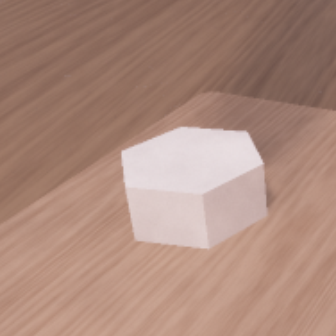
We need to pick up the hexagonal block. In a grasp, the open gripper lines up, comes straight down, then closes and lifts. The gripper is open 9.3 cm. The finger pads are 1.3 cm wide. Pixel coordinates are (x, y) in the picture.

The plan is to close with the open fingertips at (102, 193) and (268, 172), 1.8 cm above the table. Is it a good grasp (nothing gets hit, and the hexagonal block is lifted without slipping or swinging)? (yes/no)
yes
